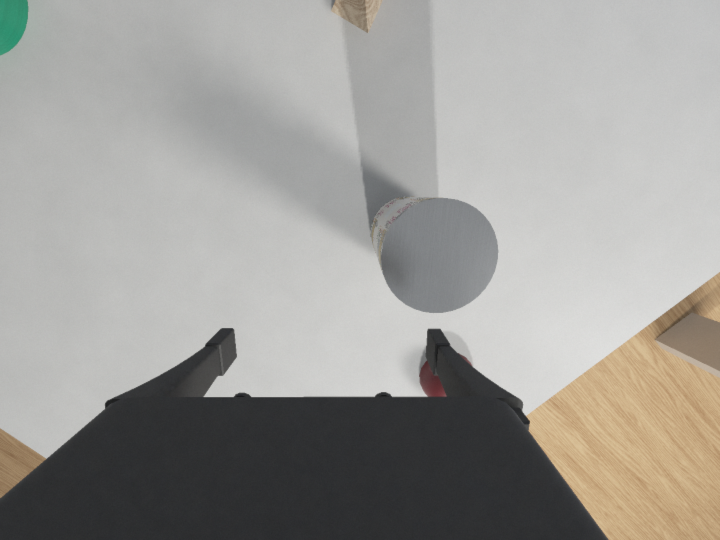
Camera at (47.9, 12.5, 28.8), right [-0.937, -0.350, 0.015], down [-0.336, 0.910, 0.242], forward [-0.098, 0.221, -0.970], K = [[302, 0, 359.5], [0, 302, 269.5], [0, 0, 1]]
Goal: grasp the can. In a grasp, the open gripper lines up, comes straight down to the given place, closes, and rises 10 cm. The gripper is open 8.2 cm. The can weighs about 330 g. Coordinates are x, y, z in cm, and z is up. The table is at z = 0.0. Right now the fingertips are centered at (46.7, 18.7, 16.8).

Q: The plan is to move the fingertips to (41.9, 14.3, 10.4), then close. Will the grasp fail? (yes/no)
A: no

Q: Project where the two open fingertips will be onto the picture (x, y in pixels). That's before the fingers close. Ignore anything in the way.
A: (369, 256) and (500, 256)
